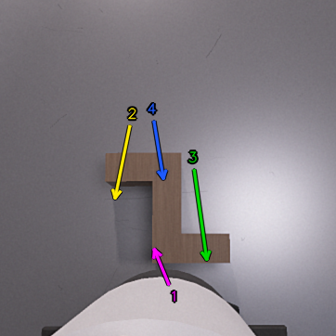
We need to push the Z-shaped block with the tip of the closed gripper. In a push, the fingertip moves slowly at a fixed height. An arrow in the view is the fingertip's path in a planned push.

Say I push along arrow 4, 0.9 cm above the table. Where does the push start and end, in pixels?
From (154, 121) to (163, 178)

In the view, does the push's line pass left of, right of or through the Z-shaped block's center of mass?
Through it

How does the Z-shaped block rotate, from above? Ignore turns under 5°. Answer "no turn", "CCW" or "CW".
no turn
